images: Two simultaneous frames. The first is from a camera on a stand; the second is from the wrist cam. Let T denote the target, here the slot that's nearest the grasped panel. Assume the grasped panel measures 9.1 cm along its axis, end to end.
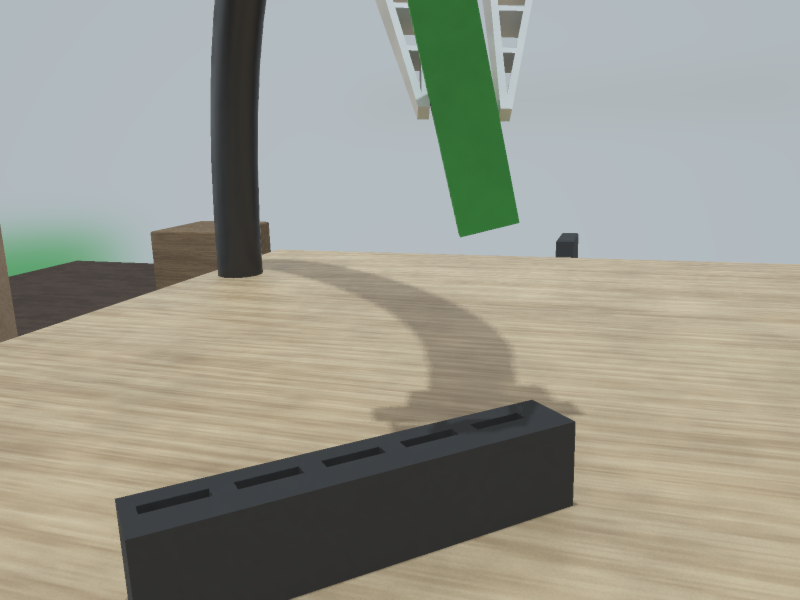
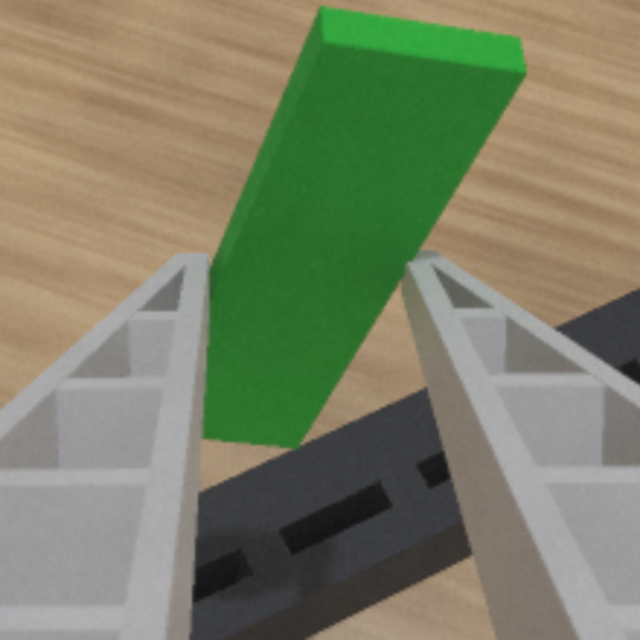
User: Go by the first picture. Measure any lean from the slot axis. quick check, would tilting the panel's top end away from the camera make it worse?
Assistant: no

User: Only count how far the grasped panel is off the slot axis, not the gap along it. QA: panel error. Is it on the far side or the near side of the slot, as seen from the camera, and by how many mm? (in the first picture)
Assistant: Near side, 2.9 mm

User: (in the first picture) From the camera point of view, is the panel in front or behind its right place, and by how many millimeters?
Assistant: In front, 2.9 mm

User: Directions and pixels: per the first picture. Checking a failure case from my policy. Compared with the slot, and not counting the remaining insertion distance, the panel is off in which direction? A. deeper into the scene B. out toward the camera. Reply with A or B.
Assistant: B

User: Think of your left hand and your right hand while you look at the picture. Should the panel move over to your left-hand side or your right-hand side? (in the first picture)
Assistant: It should move over to the right-hand side.

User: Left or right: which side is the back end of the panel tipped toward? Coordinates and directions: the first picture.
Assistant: Left
